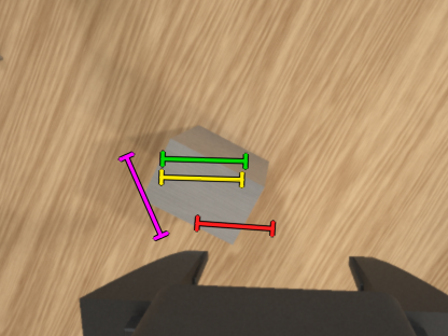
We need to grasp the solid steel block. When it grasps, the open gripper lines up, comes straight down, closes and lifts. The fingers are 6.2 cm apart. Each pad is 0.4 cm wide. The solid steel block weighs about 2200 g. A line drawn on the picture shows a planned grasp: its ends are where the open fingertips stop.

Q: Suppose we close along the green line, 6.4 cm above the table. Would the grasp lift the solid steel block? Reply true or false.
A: false
